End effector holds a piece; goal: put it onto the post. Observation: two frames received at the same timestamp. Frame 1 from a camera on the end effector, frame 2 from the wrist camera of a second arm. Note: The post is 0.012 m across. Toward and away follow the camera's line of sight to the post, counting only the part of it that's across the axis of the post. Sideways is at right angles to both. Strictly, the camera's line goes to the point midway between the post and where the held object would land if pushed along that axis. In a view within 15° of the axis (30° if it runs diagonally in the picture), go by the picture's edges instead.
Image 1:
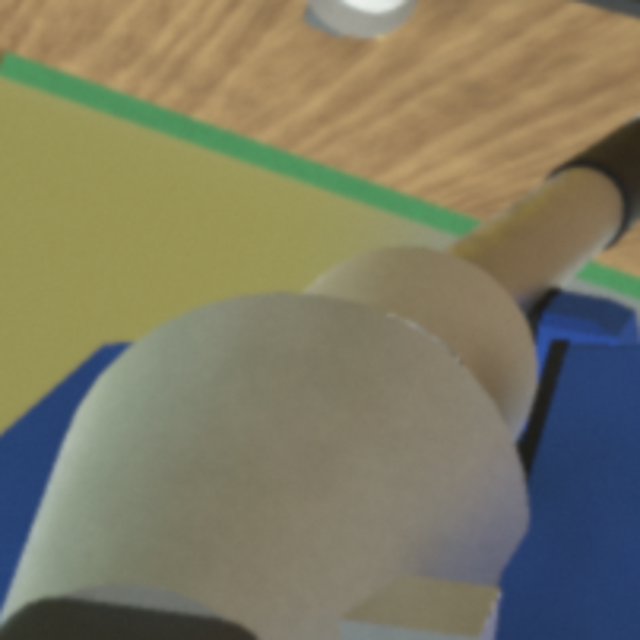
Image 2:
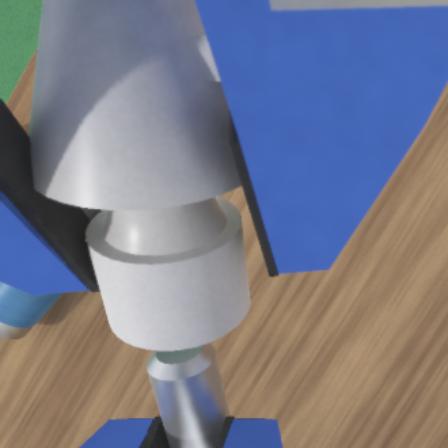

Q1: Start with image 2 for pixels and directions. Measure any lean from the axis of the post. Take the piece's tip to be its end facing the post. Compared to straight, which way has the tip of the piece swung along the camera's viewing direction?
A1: Away from the camera

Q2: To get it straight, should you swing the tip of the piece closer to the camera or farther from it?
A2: closer

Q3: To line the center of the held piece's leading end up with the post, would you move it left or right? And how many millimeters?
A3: 2.1 mm left

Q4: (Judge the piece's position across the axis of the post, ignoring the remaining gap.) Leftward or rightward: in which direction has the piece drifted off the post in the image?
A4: Rightward

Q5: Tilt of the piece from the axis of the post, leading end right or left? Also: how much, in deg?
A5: 3° left

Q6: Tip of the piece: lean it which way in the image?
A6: Right
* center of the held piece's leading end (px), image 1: [409, 368]
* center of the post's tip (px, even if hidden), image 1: [420, 338]
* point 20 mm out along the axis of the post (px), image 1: [334, 407]
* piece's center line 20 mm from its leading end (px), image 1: [333, 465]
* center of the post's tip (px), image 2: [179, 350]
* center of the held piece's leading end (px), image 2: [182, 307]
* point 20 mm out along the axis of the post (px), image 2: [153, 253]
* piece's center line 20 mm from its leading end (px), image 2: [163, 205]
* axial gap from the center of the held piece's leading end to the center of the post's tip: 9.0 mm
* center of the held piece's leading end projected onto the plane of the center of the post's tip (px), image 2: [192, 349]
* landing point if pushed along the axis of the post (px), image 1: [443, 339]
